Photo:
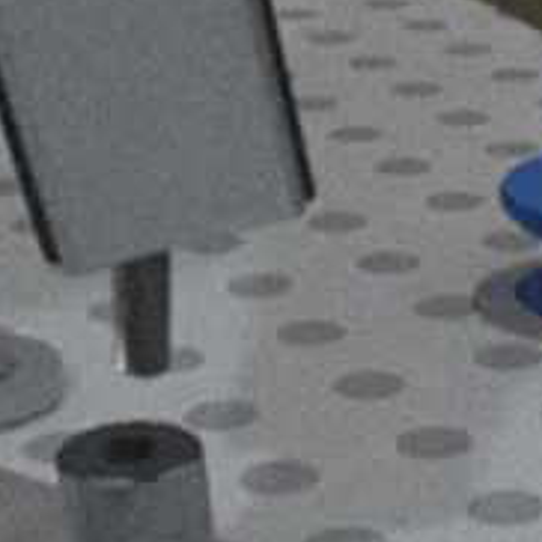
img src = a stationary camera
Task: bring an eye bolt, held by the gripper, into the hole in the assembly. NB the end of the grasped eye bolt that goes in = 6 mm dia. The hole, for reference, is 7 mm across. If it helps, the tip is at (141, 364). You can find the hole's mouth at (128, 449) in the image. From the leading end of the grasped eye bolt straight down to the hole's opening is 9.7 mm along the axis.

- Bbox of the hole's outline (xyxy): [95, 435, 161, 463]
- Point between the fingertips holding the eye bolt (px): (160, 176)
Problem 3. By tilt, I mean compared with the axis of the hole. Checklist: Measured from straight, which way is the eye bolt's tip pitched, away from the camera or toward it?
The tip is pitched 13° away from the camera.
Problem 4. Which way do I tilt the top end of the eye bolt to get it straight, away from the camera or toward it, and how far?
Away from the camera, 13 degrees
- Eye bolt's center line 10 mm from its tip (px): (141, 281)
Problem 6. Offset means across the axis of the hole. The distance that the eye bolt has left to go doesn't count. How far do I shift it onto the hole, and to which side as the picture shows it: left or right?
2.6 mm to the left
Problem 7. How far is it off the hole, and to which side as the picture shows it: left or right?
2.6 mm to the right
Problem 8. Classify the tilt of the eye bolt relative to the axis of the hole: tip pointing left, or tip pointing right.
Left
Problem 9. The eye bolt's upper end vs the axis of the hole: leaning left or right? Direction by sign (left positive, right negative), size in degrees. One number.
-6
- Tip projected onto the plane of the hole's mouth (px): (153, 450)
